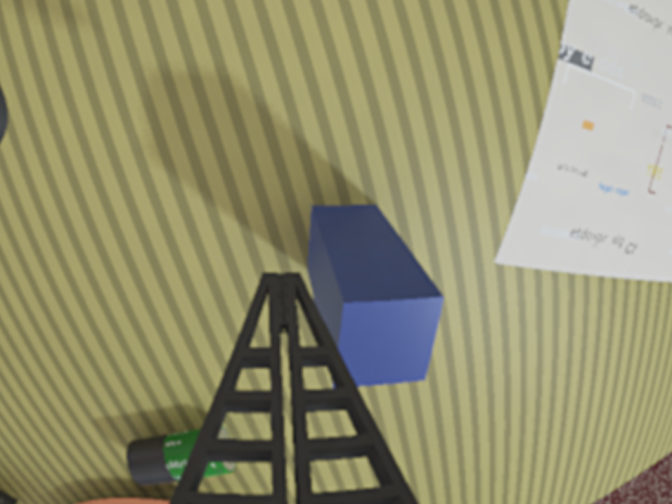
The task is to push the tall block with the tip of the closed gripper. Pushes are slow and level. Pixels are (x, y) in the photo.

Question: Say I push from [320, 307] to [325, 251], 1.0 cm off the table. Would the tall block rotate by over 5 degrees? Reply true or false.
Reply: true
